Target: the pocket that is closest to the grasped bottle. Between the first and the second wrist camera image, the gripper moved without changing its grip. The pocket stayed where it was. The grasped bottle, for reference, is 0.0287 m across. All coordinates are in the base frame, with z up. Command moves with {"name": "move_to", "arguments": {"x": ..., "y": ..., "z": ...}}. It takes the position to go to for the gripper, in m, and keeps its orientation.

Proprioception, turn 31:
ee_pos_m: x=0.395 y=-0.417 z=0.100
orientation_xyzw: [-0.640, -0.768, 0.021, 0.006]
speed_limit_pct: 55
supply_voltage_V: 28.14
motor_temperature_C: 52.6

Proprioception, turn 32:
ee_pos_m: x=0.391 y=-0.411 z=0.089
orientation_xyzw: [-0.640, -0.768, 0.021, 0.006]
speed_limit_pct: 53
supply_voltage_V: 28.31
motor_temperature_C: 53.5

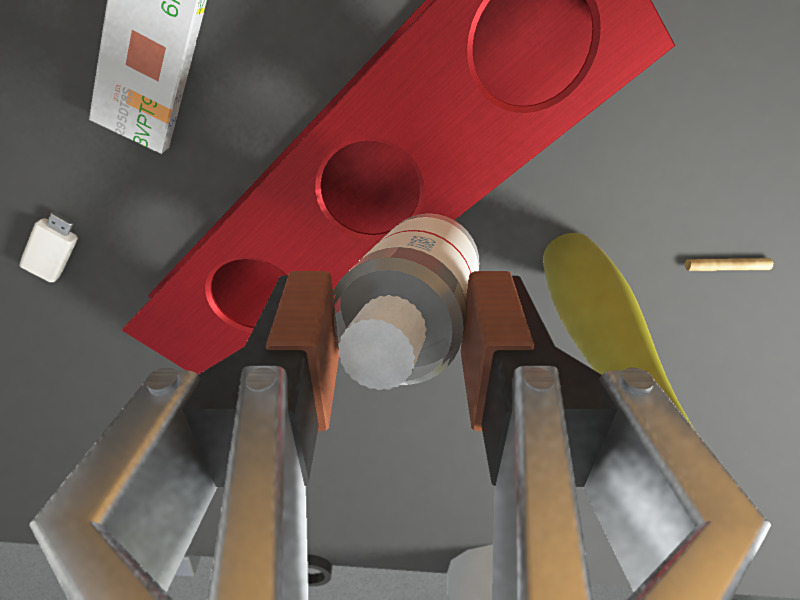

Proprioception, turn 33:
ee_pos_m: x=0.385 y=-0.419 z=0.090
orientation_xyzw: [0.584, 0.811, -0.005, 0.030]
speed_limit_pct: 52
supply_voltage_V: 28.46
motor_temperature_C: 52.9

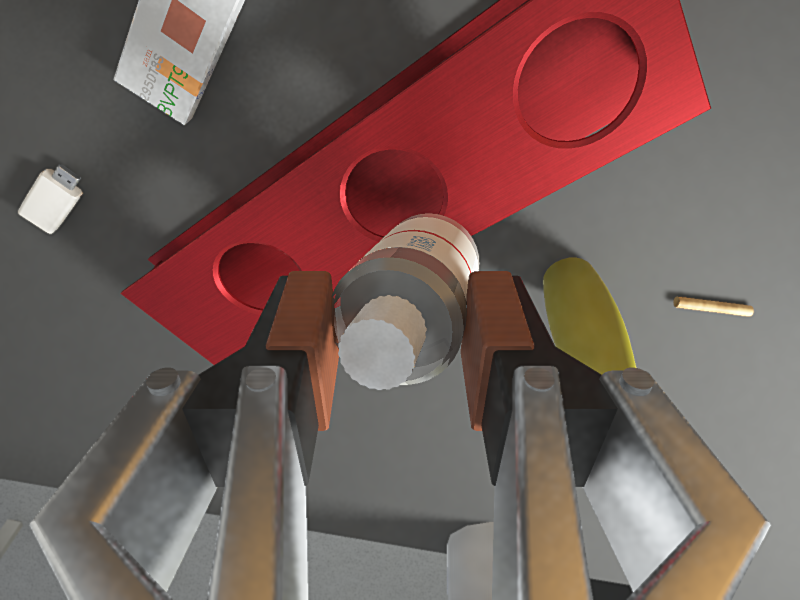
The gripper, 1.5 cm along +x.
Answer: {"name": "move_to", "arguments": {"x": 0.400, "y": -0.419, "z": 0.090}}

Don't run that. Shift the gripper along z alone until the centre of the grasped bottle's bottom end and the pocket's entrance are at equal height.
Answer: {"name": "move_to", "arguments": {"x": 0.385, "y": -0.419, "z": 0.064}}
